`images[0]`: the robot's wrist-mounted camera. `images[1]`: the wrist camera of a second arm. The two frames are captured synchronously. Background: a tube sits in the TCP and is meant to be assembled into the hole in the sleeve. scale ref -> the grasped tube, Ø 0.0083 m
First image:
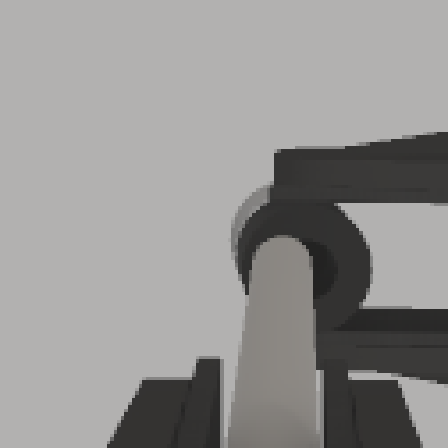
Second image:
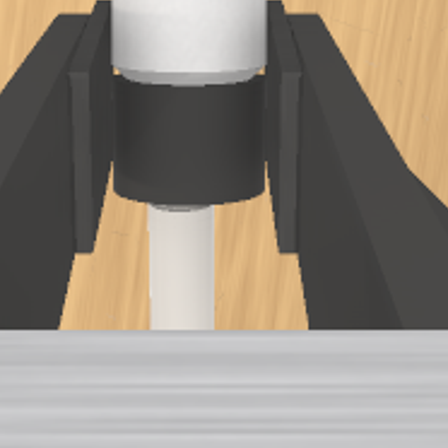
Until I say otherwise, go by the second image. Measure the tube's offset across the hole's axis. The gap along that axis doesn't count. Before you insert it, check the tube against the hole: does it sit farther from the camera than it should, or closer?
Farther

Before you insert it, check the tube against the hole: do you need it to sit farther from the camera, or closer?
Closer

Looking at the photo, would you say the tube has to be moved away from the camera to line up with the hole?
No

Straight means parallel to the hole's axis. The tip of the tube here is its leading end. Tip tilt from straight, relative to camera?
5° toward the camera.

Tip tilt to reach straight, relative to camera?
5° away from the camera.

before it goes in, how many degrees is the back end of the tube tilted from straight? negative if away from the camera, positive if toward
-5°

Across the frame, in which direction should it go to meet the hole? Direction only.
right

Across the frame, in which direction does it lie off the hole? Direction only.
left

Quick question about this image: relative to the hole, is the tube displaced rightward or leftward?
It's displaced leftward.
